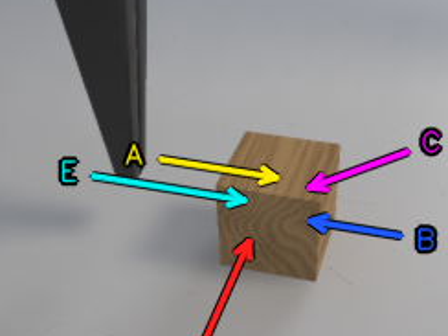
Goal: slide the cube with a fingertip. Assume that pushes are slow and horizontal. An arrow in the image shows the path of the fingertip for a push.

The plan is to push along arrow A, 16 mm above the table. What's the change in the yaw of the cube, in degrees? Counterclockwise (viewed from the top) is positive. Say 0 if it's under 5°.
-20
